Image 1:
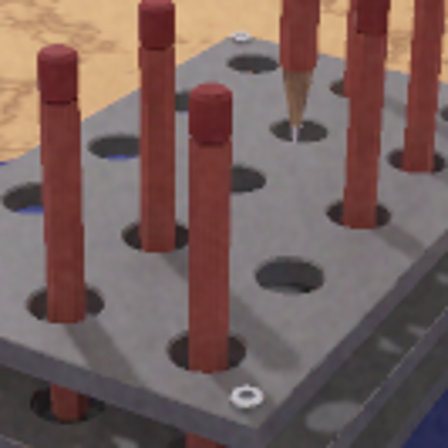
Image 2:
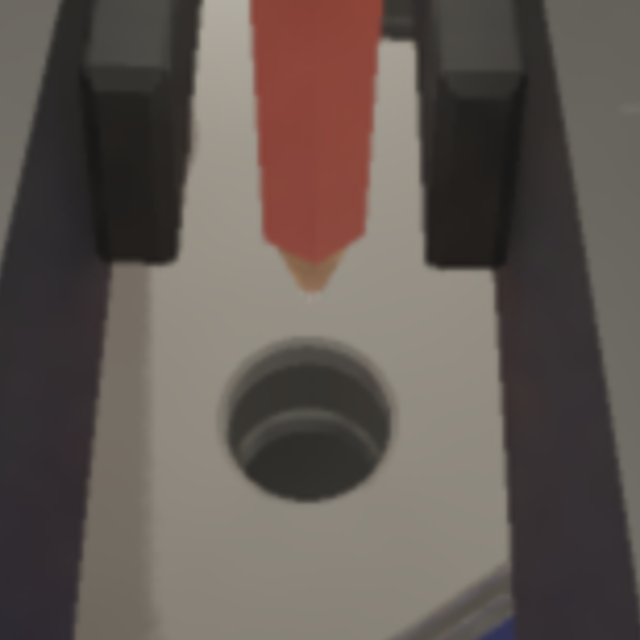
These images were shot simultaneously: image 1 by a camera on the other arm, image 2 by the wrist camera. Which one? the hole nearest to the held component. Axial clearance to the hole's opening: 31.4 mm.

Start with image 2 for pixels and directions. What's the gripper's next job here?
It's lined up and straight, so slide it straight in.
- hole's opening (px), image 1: [290, 274]
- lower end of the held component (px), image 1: [294, 143]
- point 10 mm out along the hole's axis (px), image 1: [292, 234]
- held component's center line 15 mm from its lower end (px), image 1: [297, 77]
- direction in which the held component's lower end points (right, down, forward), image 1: [-0.06, 0.90, 0.42]
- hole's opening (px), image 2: [307, 421]
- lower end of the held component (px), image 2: [312, 298]
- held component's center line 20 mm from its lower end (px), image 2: [312, 197]
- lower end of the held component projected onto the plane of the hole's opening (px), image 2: [311, 411]
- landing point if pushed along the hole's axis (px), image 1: [289, 272]
